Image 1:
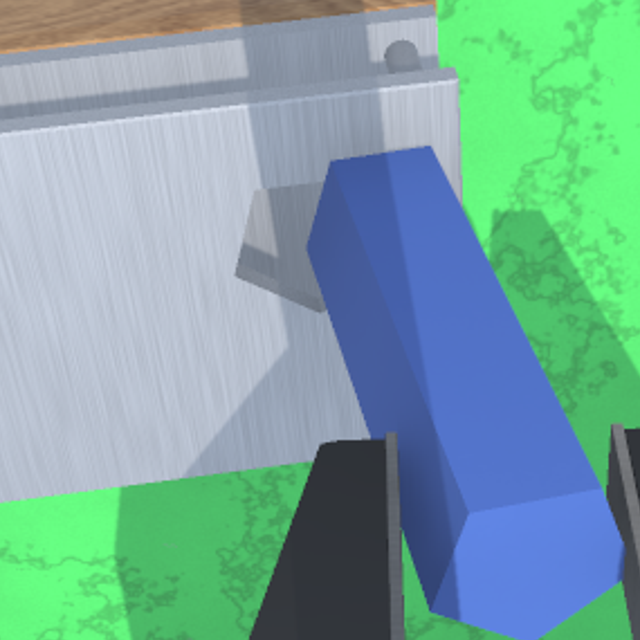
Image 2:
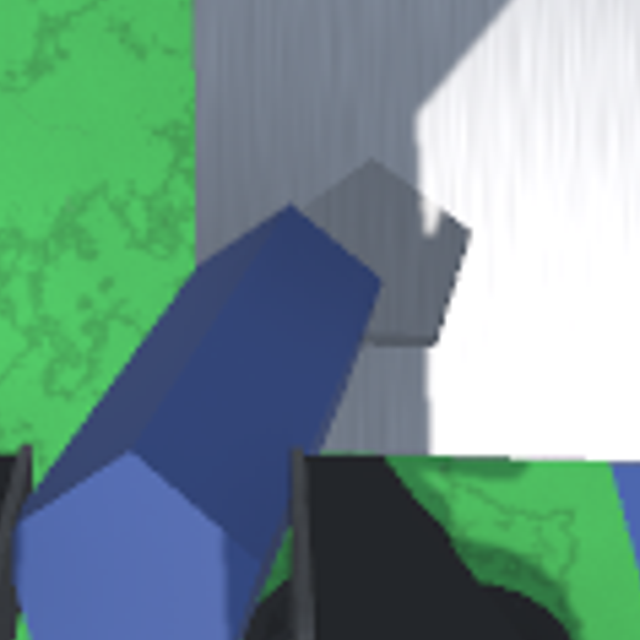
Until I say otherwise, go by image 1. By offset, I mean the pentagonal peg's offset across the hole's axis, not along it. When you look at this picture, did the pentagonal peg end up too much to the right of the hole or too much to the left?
right

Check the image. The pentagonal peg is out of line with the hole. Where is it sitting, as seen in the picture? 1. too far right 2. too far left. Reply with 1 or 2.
1

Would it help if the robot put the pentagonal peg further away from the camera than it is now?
Yes

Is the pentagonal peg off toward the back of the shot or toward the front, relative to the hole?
Toward the front

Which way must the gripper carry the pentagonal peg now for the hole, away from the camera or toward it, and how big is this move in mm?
Away from the camera, 3.8 mm.

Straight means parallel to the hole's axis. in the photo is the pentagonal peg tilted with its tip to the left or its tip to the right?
left

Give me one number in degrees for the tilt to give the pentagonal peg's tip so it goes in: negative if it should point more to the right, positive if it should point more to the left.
-5°
